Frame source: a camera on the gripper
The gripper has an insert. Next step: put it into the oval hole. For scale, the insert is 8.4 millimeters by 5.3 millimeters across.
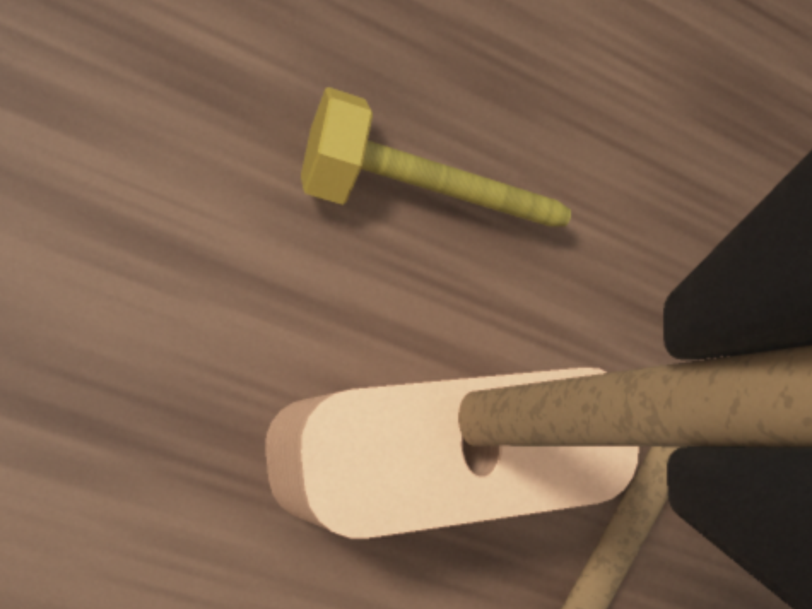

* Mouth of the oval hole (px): (481, 447)
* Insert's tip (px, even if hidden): (473, 418)
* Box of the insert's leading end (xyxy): [460, 395, 485, 441]
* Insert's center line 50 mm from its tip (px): (639, 407)

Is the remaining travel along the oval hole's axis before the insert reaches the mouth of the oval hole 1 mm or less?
Yes
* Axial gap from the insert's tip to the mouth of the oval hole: 0.0002 m
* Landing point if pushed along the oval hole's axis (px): (472, 418)
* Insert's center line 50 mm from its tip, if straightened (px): (632, 409)

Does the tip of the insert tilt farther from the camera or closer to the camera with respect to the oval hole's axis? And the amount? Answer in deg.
Closer, 1 degree

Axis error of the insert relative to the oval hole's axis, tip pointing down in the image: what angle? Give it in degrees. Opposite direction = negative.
0

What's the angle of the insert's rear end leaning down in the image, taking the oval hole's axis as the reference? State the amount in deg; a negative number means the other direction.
0

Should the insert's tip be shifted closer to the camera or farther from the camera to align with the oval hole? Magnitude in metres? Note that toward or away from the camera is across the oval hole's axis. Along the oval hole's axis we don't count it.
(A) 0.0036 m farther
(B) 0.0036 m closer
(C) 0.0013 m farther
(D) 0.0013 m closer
C

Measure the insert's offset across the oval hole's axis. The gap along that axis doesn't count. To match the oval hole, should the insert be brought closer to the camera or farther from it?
Farther

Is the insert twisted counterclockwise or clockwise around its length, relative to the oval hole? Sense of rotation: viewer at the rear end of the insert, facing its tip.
Clockwise

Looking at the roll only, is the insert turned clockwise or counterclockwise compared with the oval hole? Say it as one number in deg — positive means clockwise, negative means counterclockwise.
5
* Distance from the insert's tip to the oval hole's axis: 0.0046 m
